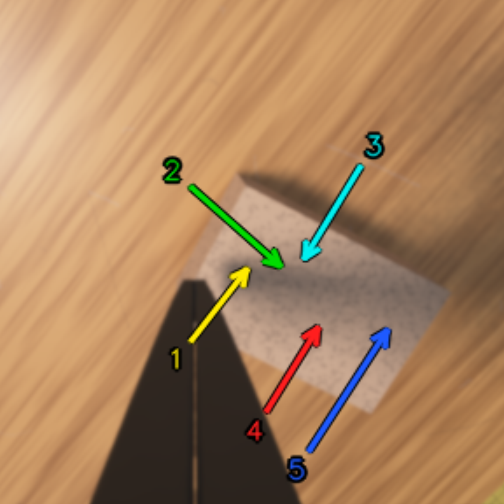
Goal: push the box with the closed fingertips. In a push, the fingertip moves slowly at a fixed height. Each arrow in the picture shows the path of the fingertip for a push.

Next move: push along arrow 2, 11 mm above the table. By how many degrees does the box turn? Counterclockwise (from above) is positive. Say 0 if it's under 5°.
0
